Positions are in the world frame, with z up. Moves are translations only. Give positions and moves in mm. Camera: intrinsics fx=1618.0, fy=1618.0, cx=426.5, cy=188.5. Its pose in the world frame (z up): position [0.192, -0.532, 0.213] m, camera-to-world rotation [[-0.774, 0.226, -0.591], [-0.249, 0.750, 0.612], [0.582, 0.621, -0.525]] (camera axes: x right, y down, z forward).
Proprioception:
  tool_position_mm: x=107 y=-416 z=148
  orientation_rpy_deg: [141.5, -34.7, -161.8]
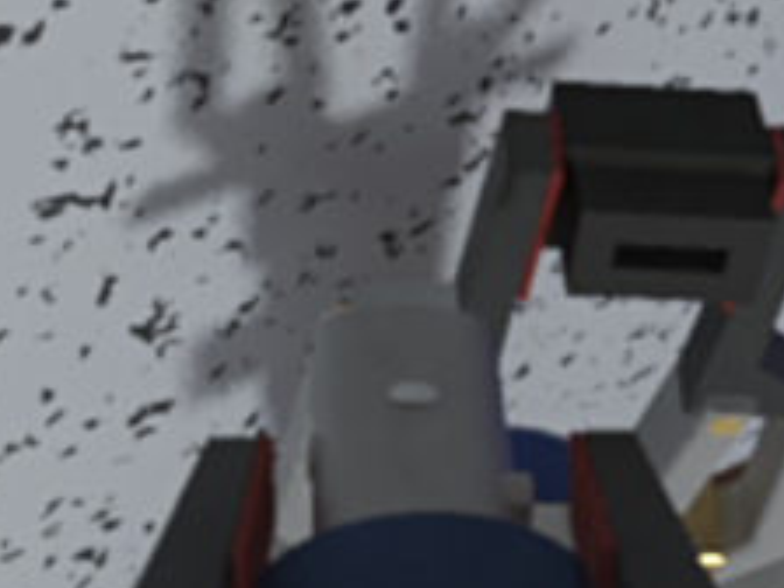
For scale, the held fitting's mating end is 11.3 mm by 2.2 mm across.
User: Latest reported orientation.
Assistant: [141.5, -34.7, -161.8]

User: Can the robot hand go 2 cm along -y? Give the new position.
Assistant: x=107 y=-436 z=148
